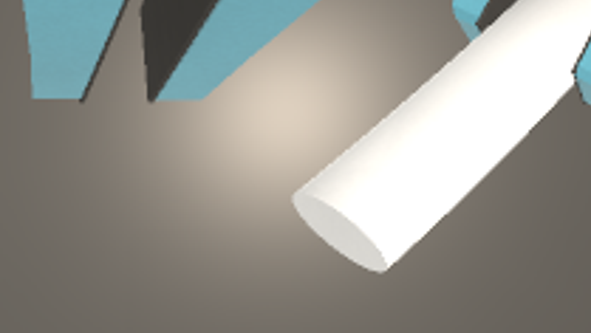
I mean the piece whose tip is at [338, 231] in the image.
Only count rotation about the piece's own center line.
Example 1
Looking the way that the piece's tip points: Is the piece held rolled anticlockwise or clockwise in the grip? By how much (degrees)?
0 degrees
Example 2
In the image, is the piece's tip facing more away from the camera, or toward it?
Toward
